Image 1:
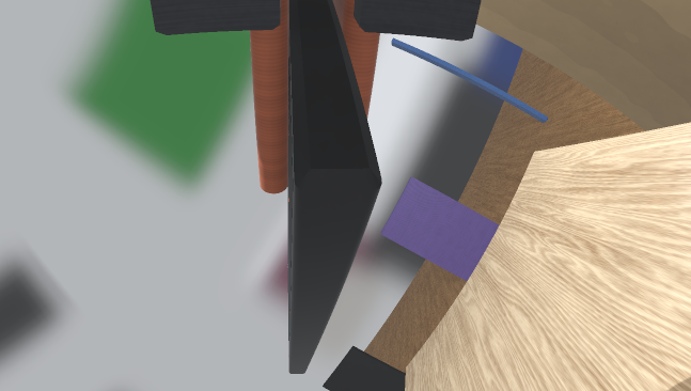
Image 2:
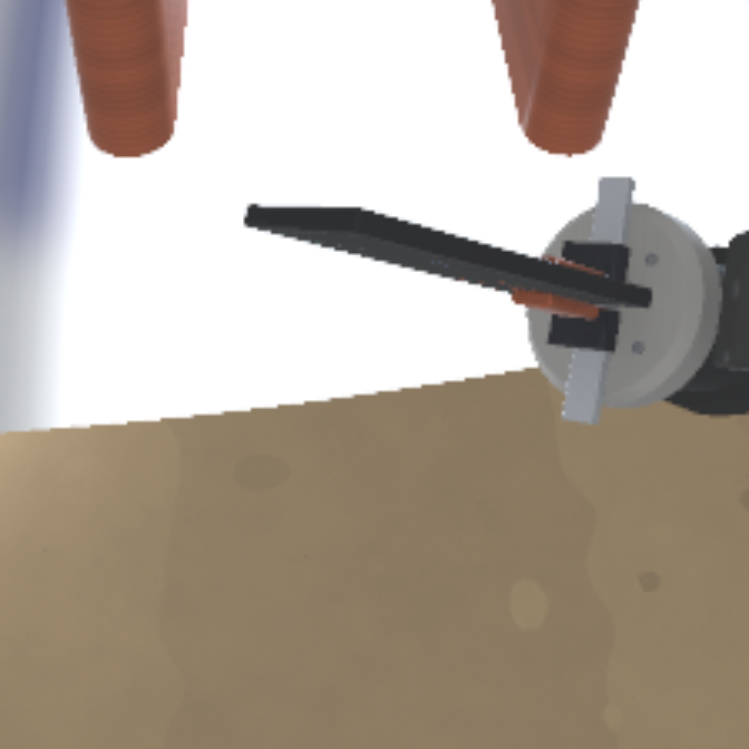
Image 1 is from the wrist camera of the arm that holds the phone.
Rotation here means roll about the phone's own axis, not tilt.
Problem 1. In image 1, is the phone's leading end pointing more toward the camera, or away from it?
Away

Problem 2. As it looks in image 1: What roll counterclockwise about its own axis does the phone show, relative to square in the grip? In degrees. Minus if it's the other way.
1

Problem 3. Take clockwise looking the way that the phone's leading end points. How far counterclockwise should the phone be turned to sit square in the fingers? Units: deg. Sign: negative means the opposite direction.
-1

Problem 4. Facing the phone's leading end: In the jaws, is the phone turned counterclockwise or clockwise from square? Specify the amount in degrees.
Clockwise, 1°

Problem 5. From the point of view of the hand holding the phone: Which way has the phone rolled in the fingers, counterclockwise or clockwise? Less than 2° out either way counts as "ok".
ok
